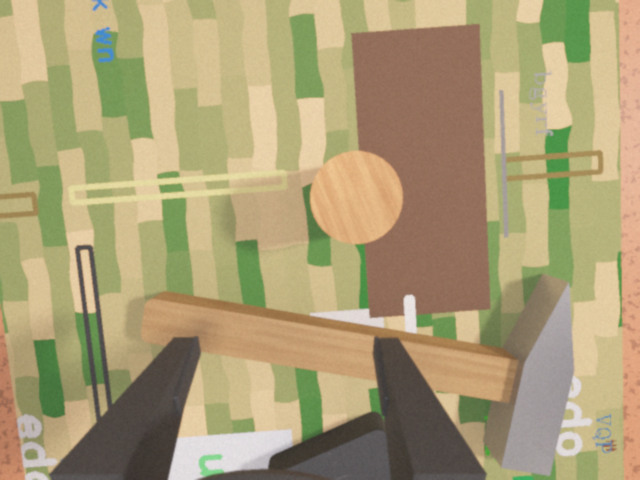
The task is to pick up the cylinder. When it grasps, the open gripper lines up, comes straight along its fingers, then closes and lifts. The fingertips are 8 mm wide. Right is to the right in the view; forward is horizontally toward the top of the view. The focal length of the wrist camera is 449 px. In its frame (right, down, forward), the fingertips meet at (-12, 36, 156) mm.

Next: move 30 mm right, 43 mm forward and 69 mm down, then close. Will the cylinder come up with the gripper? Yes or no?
Yes

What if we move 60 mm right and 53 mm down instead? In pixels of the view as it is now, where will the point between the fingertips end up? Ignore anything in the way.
(423, 306)

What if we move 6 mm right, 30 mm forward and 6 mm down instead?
(304, 256)

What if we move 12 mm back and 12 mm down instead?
(290, 366)

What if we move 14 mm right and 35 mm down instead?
(325, 317)

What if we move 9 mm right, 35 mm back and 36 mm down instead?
(313, 394)

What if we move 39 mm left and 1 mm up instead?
(173, 345)

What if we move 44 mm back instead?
(287, 465)

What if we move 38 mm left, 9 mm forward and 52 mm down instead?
(210, 288)
